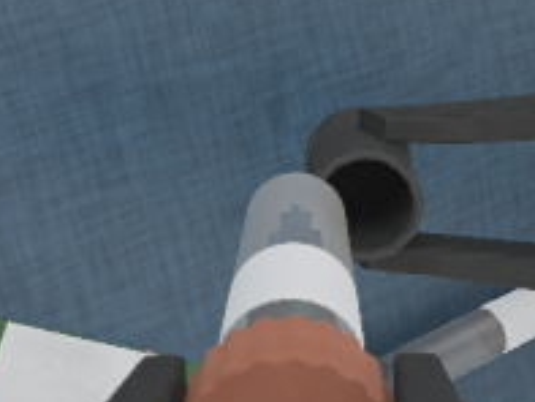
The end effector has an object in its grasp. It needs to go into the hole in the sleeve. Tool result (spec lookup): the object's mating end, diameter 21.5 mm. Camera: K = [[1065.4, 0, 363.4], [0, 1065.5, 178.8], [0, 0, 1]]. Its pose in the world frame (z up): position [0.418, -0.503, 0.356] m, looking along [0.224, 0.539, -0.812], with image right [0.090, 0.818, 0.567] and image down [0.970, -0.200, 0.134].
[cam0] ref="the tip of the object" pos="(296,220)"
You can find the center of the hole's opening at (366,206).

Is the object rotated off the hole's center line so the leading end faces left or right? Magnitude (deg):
left, 1°
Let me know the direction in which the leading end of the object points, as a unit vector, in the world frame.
[-0.01, 0.53, -0.85]
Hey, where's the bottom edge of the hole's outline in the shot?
(366,252)
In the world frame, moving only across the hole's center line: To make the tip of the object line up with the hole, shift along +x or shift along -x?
+x
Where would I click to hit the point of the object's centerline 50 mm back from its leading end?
(293,296)
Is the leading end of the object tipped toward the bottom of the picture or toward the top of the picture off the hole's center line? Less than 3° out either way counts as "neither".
neither
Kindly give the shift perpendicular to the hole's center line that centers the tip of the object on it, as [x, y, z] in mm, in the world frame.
[4.9, 13.4, 8.5]
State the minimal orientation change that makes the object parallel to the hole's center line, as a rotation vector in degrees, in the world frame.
[1, 0, 0]
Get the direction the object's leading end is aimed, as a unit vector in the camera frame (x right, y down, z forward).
[-0.05, -0.23, 0.97]
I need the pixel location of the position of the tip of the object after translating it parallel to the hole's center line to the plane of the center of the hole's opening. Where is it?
(298,193)
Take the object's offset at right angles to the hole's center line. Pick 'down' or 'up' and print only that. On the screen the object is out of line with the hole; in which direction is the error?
up
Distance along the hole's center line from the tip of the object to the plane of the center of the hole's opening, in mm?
Hard to tell when looking along the axis: about 20 to 47 mm. A side view would settle it.
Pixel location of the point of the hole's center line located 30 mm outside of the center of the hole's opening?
(371,240)
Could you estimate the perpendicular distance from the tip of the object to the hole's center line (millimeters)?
16.6 mm
